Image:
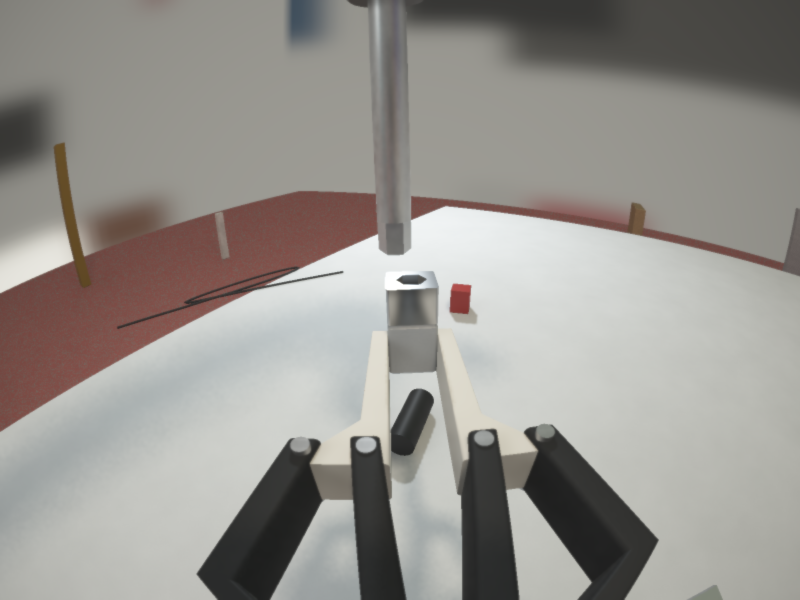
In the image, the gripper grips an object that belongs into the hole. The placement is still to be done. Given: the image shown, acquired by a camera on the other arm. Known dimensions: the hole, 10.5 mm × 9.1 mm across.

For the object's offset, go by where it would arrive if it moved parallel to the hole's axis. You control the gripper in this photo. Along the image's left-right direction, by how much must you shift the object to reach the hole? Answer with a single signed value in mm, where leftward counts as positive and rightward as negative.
-5 mm

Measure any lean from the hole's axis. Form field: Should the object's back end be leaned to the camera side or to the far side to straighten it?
The back end should be leaned 6° to the far side.

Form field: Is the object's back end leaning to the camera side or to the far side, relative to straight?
The back end leans 6° to the camera side.

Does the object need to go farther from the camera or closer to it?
Farther from the camera, by 6 mm.
